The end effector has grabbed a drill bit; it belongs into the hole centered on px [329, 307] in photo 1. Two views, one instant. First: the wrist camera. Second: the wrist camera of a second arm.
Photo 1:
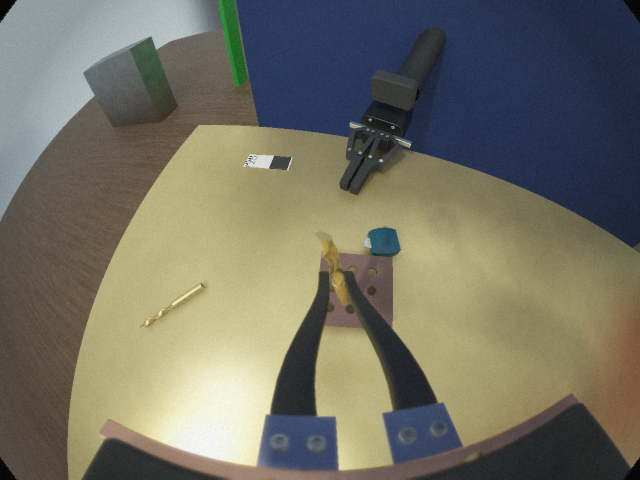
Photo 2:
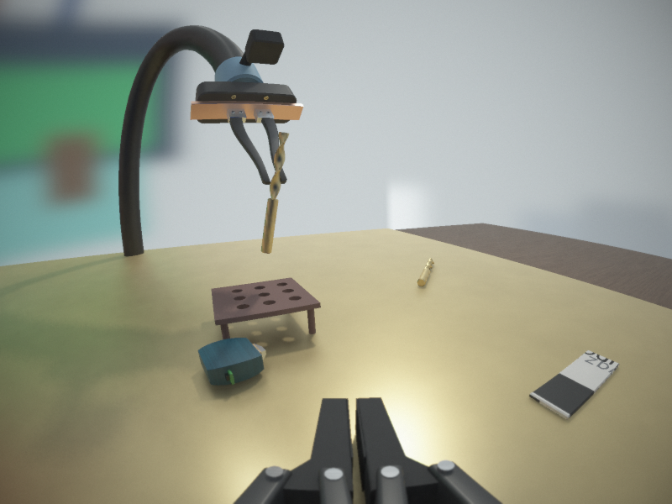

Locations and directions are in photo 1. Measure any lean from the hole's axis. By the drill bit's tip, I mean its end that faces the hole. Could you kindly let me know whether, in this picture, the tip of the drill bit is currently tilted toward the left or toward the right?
The tip is tilted toward the right.
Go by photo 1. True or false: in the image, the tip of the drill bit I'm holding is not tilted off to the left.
True
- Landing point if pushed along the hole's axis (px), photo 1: (341, 307)
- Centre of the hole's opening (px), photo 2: (282, 284)
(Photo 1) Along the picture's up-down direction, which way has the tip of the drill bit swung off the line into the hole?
Downward
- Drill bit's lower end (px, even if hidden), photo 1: (345, 300)
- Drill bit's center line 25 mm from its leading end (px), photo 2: (270, 221)
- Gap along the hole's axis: 28.0 mm
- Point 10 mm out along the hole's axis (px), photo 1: (330, 304)
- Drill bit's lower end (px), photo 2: (266, 252)
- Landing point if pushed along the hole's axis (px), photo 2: (269, 286)
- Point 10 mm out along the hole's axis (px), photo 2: (280, 272)
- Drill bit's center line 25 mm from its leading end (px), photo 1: (341, 290)
